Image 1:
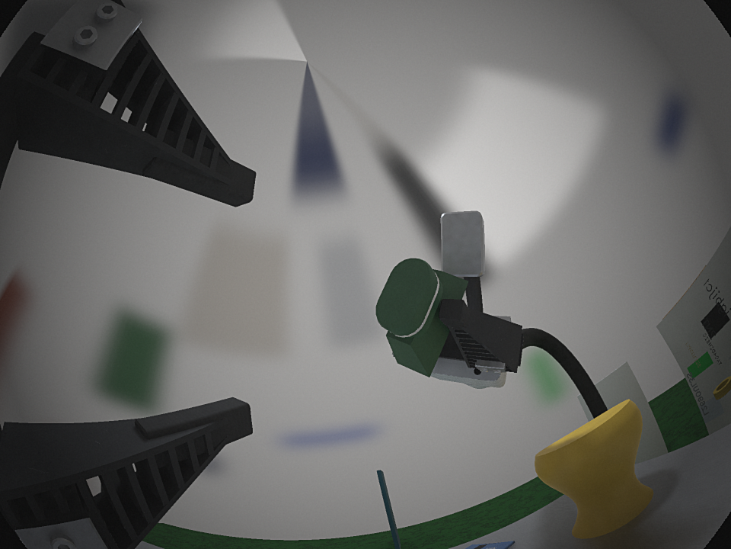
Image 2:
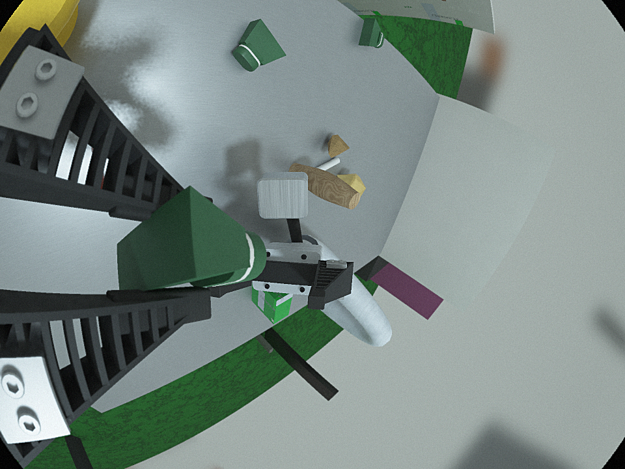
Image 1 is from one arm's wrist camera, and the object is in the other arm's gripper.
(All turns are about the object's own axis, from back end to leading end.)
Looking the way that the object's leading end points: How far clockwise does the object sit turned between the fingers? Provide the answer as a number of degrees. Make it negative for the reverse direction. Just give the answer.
-13

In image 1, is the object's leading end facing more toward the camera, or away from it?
toward

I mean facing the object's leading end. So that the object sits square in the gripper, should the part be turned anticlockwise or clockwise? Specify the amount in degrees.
13° anticlockwise
